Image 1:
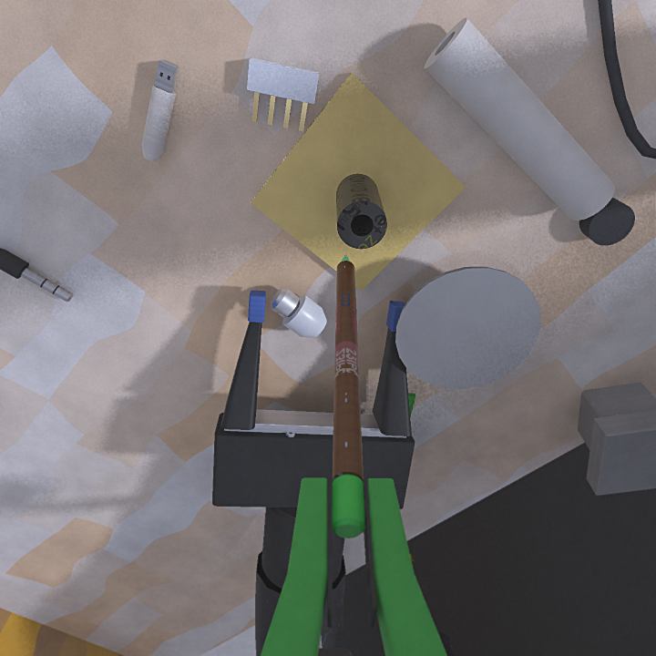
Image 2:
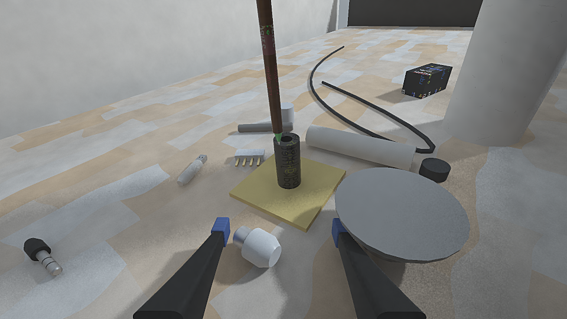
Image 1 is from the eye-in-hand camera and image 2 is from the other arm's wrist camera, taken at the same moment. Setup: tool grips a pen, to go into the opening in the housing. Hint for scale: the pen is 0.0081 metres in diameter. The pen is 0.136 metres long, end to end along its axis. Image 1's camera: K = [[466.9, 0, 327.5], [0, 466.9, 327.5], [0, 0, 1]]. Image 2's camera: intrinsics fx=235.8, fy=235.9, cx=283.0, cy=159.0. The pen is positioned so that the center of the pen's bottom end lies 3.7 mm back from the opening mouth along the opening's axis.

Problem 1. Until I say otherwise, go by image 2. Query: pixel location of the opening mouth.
(286, 138)
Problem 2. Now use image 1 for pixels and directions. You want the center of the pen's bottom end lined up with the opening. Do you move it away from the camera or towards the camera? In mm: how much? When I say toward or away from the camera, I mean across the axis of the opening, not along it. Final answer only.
towards, 11.9 mm
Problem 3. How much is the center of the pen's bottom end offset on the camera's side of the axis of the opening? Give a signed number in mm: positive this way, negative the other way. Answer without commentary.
-11.9
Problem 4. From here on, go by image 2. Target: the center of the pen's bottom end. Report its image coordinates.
(279, 144)
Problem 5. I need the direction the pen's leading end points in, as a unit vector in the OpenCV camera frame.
[0.08, 0.76, 0.64]
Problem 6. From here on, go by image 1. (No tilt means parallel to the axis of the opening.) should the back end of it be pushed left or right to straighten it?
right
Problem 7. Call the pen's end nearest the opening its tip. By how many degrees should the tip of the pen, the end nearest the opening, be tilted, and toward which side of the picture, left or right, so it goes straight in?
2° to the left
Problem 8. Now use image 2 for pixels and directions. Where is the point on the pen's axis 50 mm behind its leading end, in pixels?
(272, 84)
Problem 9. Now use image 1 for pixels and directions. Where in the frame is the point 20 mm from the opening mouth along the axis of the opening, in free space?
(364, 242)
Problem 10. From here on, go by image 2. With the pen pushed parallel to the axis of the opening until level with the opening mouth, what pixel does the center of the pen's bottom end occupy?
(279, 147)
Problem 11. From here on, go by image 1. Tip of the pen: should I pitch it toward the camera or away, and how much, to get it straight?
Away, 5°
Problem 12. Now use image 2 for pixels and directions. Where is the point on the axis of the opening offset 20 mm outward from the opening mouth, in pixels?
(284, 117)
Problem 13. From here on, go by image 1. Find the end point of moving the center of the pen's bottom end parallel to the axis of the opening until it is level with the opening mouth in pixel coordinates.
(345, 251)
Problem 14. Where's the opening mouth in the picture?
(362, 225)
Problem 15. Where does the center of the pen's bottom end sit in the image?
(345, 255)
